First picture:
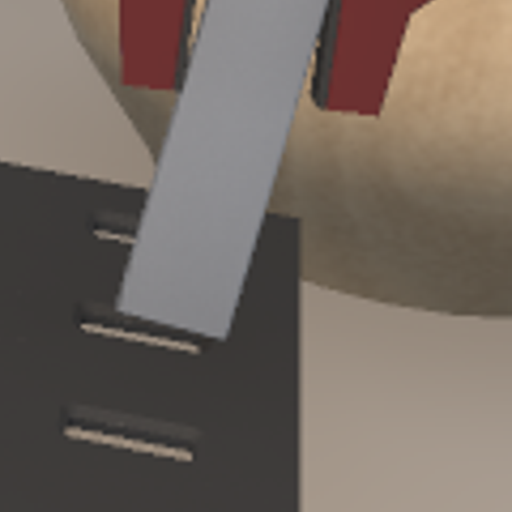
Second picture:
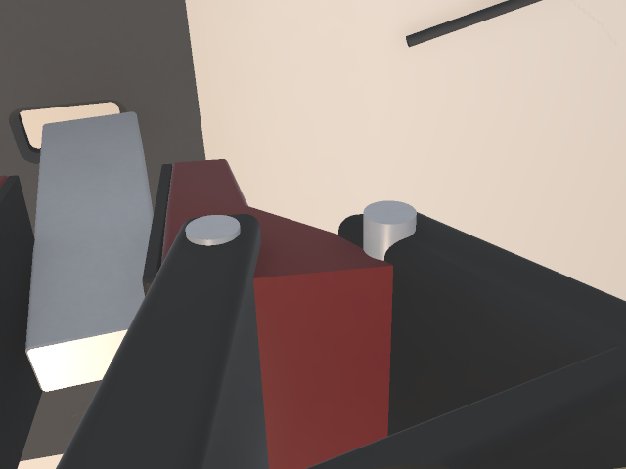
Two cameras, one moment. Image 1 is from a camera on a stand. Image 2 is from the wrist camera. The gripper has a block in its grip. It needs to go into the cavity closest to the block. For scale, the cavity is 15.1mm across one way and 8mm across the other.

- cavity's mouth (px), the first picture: [142, 326]
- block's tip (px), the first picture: [171, 319]
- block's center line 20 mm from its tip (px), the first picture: [215, 172]
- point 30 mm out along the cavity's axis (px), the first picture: [190, 107]
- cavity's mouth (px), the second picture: [73, 132]
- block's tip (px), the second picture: [94, 136]
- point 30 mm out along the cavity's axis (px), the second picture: [59, 265]
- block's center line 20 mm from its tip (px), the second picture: [97, 208]
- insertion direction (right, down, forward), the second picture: [-0.20, -0.67, 0.72]
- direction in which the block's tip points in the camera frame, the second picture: [-0.27, -0.59, 0.76]
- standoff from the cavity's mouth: 1.7 mm
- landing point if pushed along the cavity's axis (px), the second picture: [94, 130]
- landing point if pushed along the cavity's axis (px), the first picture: [168, 331]

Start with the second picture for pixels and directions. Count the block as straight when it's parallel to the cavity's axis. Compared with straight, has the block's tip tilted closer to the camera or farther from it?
Farther from the camera.

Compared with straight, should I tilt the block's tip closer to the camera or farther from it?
Closer to the camera.

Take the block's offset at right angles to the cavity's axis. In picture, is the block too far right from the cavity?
Yes

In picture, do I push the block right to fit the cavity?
No

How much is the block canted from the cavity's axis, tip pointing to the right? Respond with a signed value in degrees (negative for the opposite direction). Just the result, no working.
-2.6

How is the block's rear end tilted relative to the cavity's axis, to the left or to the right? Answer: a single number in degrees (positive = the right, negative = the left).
2.6
